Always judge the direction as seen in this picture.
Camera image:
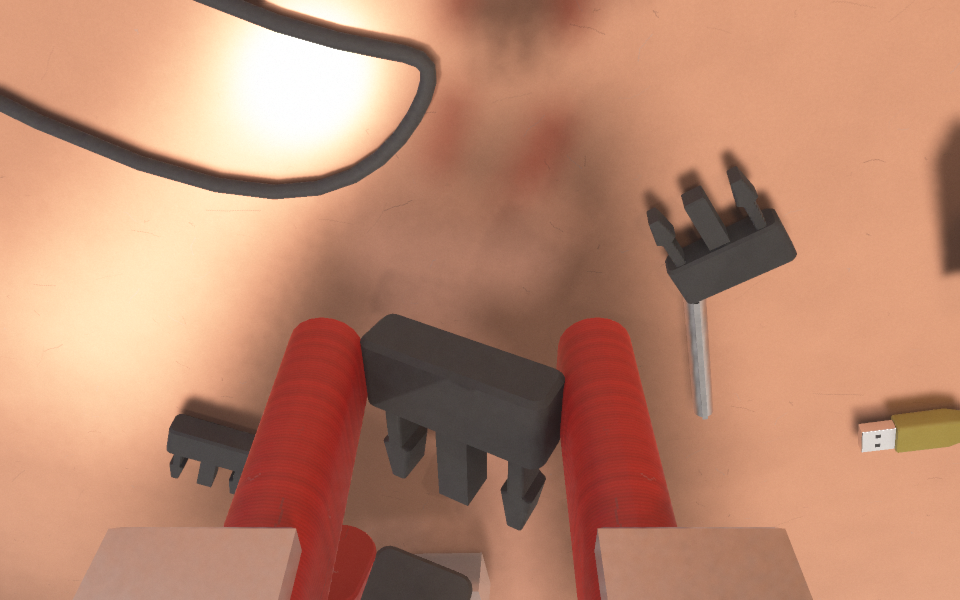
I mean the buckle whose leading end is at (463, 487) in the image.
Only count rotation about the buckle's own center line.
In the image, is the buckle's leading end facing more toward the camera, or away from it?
away
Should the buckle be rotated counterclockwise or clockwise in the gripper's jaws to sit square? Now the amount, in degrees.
counterclockwise, 28 degrees
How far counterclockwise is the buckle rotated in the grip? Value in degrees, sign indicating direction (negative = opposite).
-28
